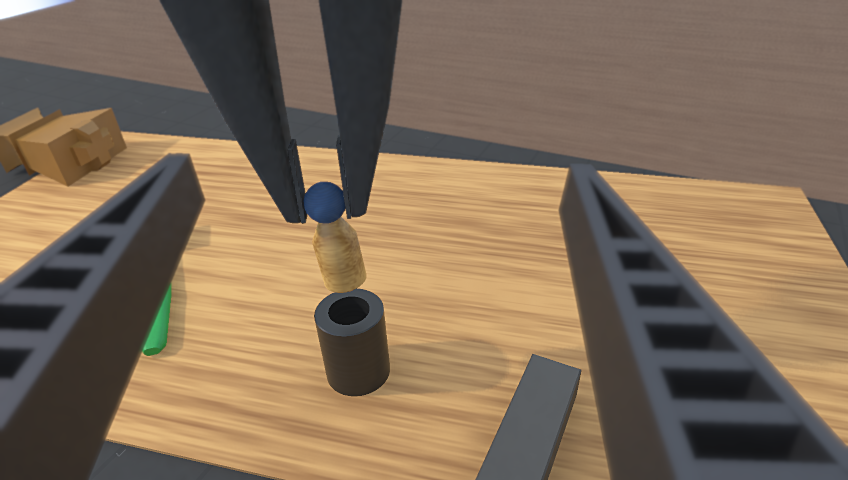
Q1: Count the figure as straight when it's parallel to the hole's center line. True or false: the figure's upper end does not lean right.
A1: true
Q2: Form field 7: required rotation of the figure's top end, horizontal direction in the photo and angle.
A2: Right, 5°
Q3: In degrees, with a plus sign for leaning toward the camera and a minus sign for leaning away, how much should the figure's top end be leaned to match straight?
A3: +4°
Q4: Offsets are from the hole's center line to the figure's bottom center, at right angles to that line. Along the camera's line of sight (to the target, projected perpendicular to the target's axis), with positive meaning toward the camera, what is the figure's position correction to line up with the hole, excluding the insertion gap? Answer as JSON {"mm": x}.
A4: {"mm": -2.8}
